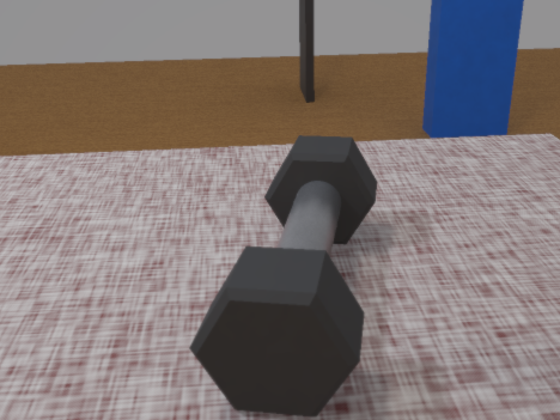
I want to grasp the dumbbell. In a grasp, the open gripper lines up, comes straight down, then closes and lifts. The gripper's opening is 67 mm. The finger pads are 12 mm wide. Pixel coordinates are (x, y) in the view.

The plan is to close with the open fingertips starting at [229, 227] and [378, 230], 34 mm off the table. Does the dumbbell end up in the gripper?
No.
